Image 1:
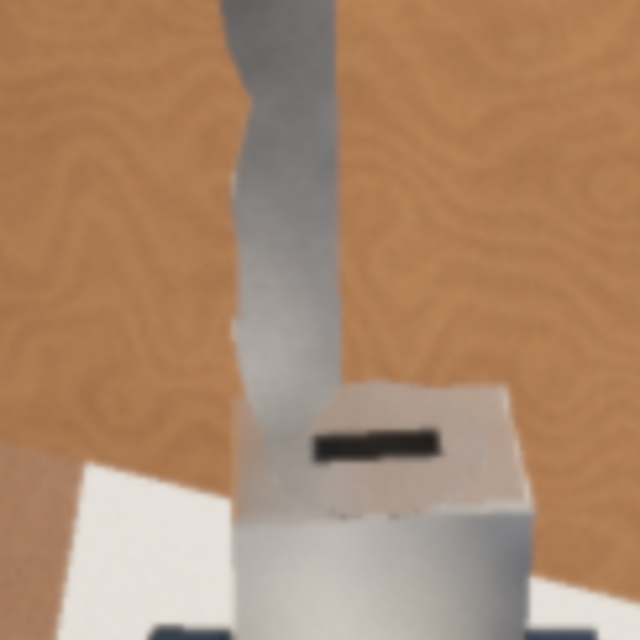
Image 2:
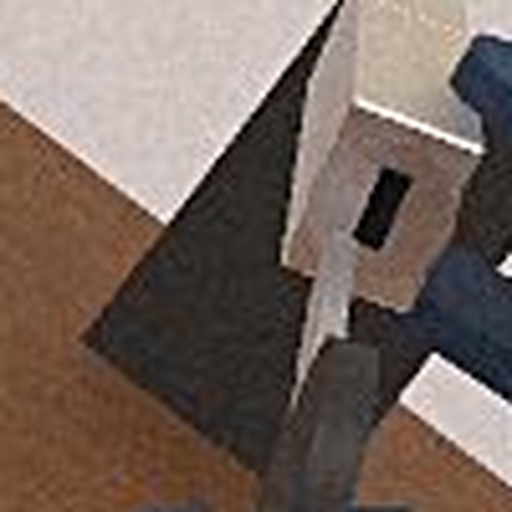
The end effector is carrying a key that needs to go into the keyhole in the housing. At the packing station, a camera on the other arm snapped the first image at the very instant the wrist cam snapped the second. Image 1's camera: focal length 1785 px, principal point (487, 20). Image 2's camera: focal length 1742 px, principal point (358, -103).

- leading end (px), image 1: (281, 426)
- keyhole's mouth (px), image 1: (376, 446)
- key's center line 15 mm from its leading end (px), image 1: (275, 188)
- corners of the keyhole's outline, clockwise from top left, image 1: (310, 434), (438, 428), (443, 457), (312, 464)
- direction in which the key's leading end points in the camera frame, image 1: [-0.02, 0.93, 0.36]
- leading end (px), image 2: (335, 255)
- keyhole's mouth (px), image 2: (381, 209)
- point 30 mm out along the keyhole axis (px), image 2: (378, 388)
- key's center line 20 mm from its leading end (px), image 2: (315, 370)
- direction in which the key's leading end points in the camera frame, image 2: [0.06, -0.22, 0.97]
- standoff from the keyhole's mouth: 0.2 mm
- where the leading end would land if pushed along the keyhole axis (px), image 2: (335, 254)
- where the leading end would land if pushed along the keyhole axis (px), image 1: (282, 429)
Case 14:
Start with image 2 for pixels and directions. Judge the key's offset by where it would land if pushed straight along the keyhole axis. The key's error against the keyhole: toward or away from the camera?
Away
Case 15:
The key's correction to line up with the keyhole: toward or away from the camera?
Toward
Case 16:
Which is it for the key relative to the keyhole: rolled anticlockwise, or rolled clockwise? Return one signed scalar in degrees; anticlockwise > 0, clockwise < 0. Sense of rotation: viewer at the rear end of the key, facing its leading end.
2.3
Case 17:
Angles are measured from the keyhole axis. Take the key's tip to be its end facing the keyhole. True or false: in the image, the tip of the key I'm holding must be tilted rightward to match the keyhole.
False
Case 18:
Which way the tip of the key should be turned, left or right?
It should be turned to the left.
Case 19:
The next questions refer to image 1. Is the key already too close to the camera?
No
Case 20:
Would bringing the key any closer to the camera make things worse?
No
